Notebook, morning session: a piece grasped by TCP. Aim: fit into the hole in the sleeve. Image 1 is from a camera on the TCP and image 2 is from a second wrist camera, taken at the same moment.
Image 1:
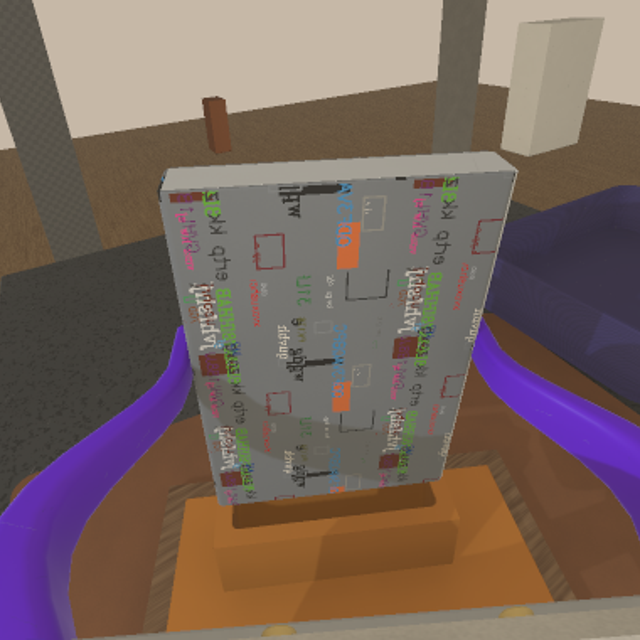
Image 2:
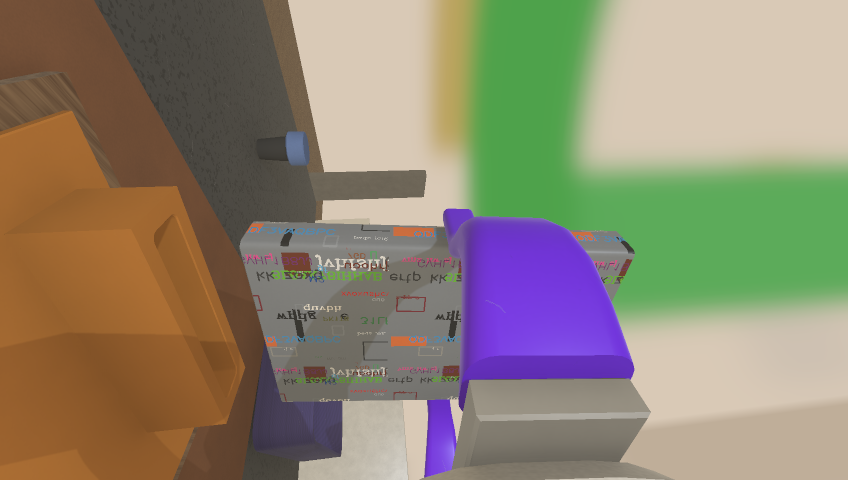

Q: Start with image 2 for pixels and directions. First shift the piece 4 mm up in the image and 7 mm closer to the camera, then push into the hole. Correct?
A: Not yet. That move goes the wrong way. Tilt the piece's tail end 5 deg up in the image, pivoting on its leading end. Move the piece 4 mm up in the image and 7 mm farther from the camera. Then push it straight in.
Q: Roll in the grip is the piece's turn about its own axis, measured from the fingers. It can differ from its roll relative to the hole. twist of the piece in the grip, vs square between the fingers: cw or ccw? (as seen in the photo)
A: ccw
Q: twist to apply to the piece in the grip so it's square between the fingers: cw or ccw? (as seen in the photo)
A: cw
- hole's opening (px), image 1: [333, 498]
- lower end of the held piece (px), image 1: [329, 475]
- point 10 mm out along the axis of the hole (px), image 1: [332, 483]
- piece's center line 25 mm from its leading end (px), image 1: [330, 434]
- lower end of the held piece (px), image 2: [269, 323]
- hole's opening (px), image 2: [204, 317]
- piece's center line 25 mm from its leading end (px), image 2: [335, 323]
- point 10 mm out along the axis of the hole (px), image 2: [230, 315]
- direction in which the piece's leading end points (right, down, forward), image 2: [-1.00, -0.02, -0.08]
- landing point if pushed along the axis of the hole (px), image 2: [194, 329]
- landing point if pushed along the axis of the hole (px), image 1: [331, 517]
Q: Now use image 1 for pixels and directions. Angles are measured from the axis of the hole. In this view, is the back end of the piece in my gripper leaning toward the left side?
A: No
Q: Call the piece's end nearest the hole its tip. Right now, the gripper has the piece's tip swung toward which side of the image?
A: Left
